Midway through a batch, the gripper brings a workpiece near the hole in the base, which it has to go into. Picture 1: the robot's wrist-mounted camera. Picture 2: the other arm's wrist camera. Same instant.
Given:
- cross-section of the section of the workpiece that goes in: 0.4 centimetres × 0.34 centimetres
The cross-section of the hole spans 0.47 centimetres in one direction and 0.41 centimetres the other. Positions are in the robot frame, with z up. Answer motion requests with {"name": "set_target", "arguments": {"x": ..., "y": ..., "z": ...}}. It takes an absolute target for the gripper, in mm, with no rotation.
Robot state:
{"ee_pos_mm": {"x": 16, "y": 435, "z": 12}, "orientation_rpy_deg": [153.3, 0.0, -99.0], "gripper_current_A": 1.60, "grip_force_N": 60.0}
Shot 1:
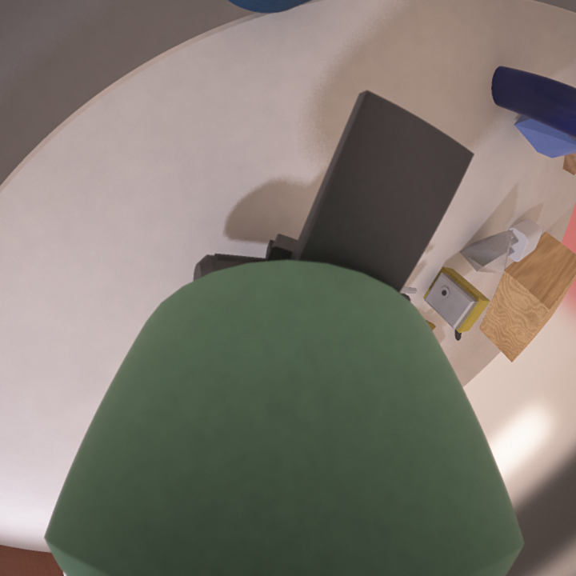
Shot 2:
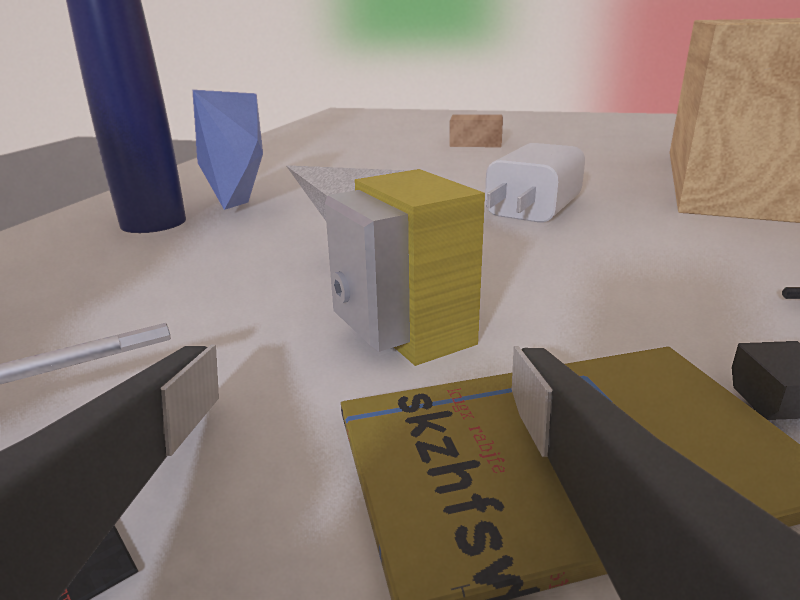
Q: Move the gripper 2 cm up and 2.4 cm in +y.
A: {"name": "set_target", "arguments": {"x": 16, "y": 459, "z": 32}}
